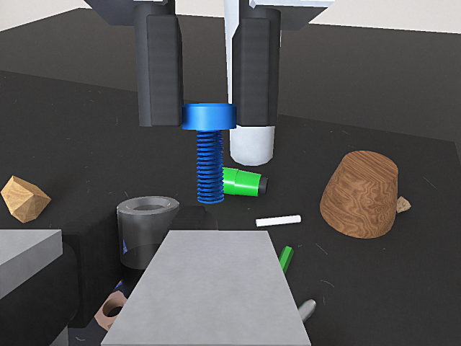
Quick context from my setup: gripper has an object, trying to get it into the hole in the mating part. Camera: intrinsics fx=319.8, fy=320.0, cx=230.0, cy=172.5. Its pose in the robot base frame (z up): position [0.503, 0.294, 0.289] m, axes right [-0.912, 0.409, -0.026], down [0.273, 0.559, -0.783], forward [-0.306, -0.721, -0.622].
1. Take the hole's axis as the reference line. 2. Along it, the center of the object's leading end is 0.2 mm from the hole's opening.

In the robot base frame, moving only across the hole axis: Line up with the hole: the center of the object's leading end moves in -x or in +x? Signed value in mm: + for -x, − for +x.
-17.1
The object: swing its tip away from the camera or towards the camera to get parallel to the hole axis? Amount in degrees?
0°
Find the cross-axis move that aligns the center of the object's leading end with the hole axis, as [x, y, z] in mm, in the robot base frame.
[17.1, -4.5, 1.9]
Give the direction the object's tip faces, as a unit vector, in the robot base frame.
[0.20, 0.41, -0.89]
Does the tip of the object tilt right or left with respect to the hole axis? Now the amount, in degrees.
0°
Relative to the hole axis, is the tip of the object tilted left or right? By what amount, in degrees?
0°
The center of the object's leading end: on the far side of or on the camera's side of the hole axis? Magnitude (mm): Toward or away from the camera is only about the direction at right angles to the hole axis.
far side, 0.4 mm
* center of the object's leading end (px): (210, 200)
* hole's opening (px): (148, 203)
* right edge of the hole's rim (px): (164, 203)
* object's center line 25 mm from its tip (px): (209, 113)
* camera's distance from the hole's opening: 9.4 cm
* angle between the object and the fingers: 1°
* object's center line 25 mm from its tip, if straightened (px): (209, 113)
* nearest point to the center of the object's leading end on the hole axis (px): (148, 203)
